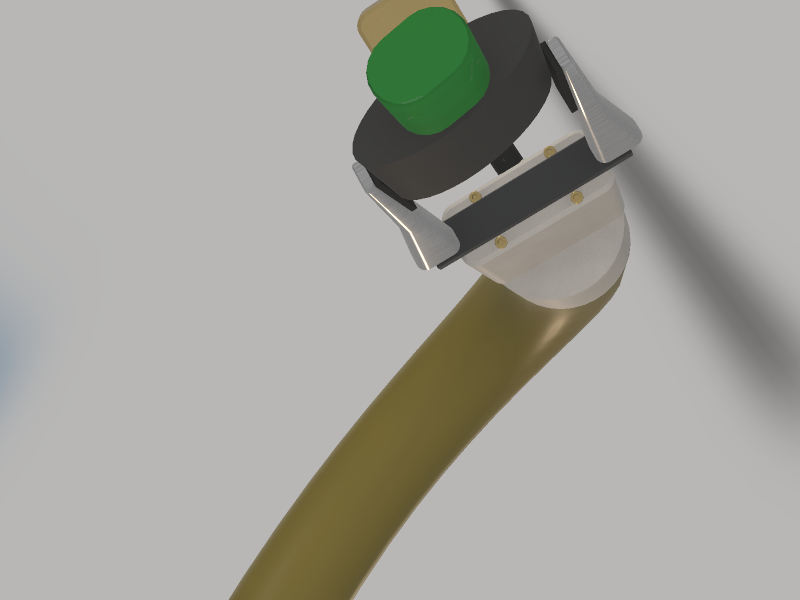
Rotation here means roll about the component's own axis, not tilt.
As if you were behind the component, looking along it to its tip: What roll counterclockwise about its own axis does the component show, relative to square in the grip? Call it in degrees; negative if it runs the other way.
-8
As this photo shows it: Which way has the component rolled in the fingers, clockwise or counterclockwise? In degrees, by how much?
8° counterclockwise
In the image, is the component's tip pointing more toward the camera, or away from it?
toward
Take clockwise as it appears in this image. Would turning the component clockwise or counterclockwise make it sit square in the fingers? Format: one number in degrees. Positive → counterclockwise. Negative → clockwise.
-8
